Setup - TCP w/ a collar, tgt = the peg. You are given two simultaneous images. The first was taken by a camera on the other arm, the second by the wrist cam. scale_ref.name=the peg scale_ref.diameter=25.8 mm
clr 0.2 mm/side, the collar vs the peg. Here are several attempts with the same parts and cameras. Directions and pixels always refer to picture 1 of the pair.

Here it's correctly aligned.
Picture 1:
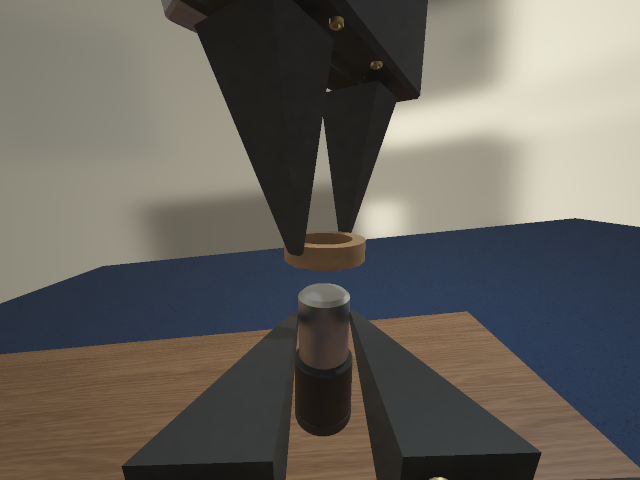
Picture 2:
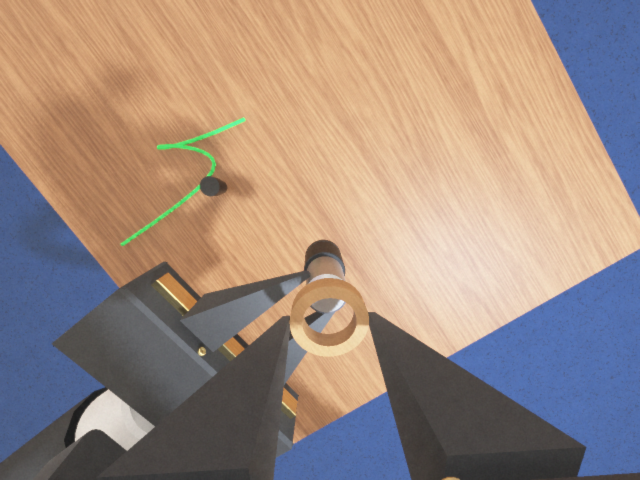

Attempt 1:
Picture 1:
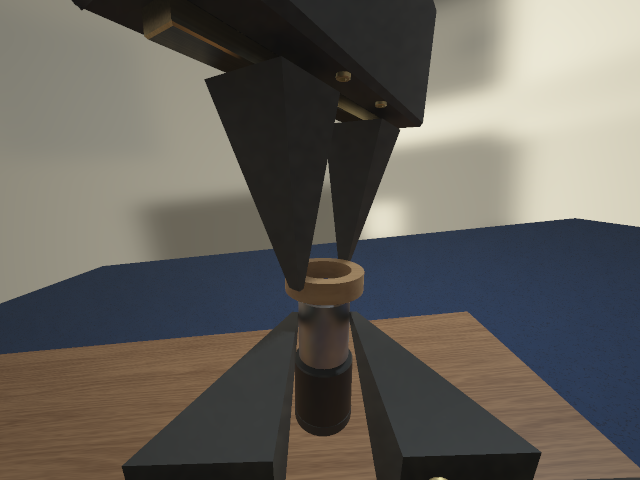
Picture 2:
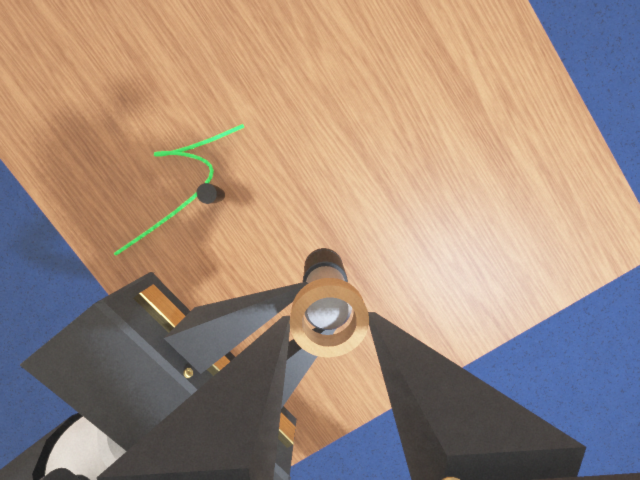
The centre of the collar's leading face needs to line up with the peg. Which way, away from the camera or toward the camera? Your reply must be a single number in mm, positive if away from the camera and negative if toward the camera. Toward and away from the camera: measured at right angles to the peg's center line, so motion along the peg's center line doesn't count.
-0.1
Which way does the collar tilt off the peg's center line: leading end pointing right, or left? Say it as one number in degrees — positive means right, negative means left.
0
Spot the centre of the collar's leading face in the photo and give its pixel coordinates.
[324, 287]
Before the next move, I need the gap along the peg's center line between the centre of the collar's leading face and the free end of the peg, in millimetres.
2.0

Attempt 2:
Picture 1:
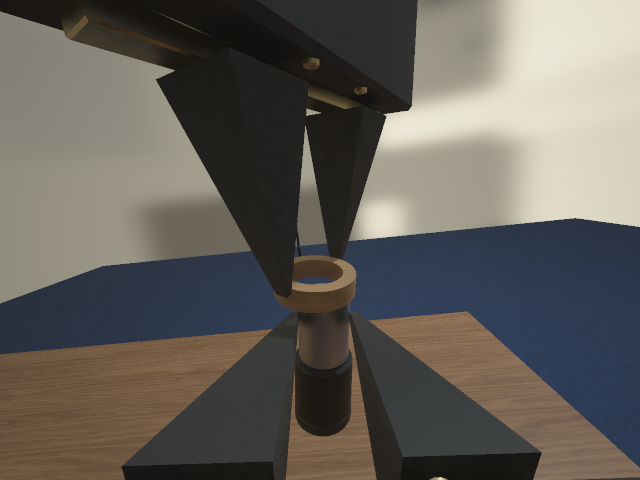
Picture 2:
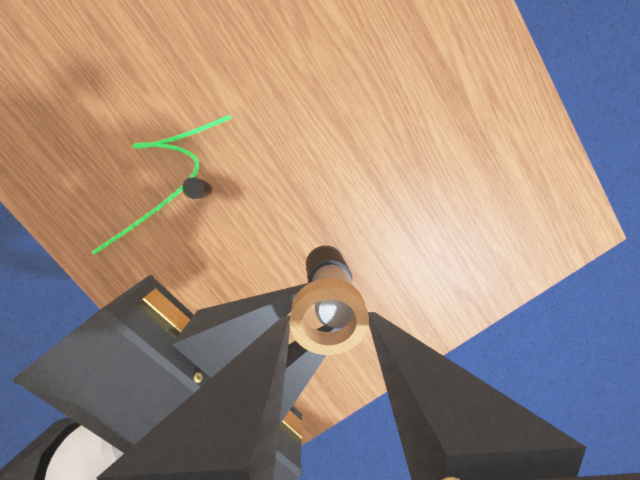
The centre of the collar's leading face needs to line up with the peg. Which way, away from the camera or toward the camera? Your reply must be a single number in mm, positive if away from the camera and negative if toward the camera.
4.3
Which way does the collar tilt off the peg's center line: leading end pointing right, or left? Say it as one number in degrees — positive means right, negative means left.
-1
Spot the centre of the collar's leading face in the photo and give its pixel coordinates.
[314, 289]
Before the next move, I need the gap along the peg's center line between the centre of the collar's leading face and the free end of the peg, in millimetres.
3.0
